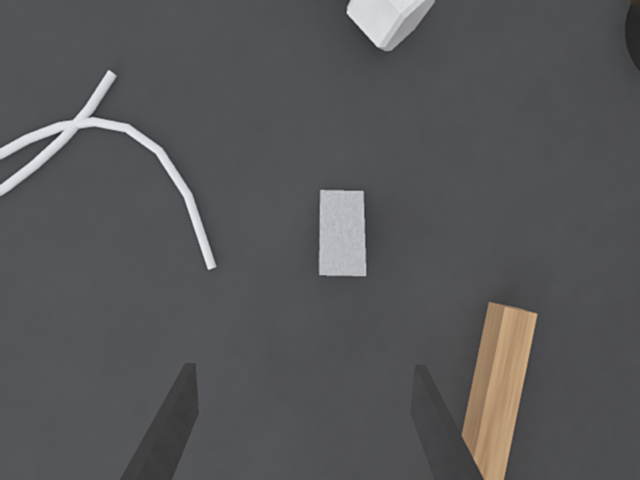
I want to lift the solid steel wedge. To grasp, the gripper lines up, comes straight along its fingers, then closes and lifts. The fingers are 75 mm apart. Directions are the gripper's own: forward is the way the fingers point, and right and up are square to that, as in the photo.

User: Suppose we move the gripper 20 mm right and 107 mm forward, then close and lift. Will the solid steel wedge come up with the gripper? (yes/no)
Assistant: no

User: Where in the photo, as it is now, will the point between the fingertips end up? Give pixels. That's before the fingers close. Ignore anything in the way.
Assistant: [339, 280]

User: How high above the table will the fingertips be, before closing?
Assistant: 30 mm
